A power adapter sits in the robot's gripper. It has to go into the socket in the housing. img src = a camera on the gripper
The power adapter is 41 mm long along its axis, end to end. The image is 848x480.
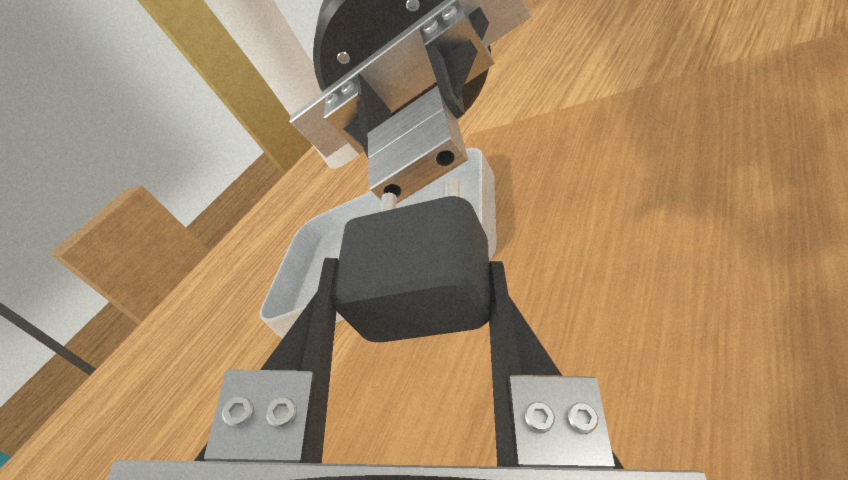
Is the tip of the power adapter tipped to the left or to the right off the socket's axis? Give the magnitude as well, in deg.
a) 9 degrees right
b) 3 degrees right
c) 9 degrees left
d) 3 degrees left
a
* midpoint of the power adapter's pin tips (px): [419, 189]

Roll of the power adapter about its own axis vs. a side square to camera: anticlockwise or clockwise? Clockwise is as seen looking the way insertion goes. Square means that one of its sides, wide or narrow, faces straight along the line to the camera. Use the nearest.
anticlockwise
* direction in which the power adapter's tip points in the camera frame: [0.06, -0.78, 0.62]

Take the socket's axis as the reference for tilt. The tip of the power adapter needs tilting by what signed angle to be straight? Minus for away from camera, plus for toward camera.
-8°

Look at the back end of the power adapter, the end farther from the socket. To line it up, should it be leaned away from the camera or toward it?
Toward it

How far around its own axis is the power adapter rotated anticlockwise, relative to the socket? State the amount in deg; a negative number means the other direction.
-13

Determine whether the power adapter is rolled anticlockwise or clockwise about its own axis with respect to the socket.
clockwise
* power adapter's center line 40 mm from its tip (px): [411, 313]
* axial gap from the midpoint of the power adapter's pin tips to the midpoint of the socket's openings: 7.2 mm

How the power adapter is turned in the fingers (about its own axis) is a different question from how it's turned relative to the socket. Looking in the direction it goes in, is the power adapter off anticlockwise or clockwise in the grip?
anticlockwise

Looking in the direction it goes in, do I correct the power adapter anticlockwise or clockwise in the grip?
clockwise
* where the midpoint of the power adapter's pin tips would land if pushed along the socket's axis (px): [417, 174]
